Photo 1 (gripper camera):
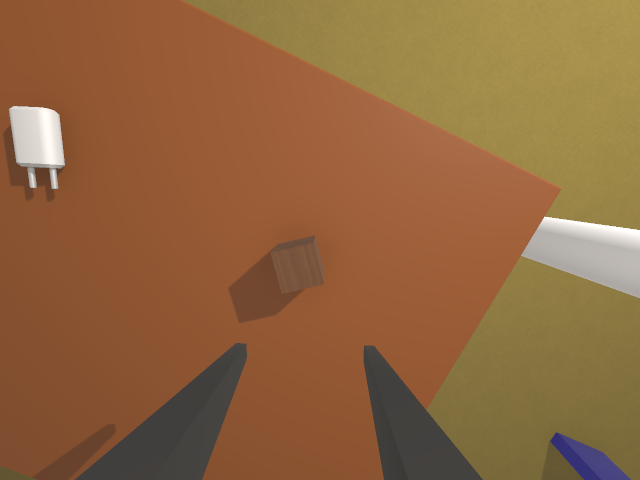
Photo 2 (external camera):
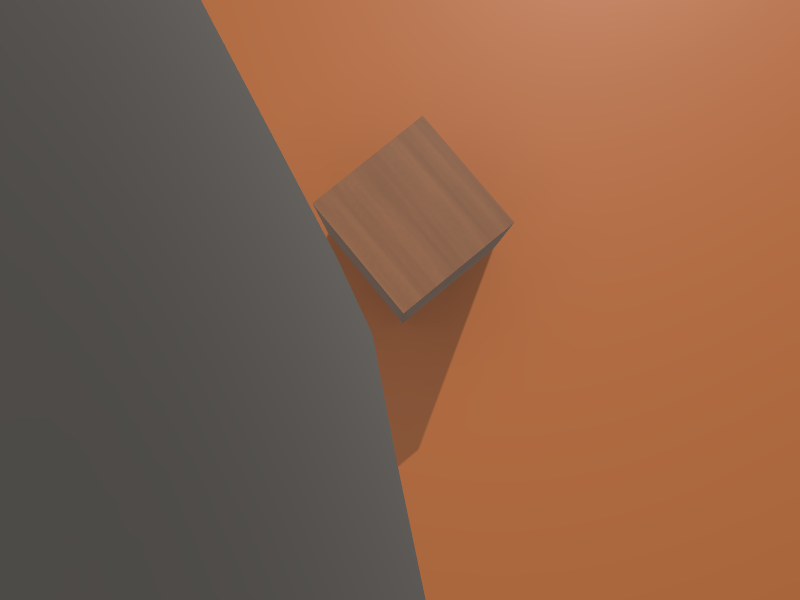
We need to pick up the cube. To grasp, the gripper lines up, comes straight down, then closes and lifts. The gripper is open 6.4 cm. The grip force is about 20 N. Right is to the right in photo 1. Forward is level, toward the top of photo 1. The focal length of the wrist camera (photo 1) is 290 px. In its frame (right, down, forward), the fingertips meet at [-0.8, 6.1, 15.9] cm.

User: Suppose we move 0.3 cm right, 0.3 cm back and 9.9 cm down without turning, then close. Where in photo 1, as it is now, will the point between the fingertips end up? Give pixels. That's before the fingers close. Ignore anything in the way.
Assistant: [316, 292]

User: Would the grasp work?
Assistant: No
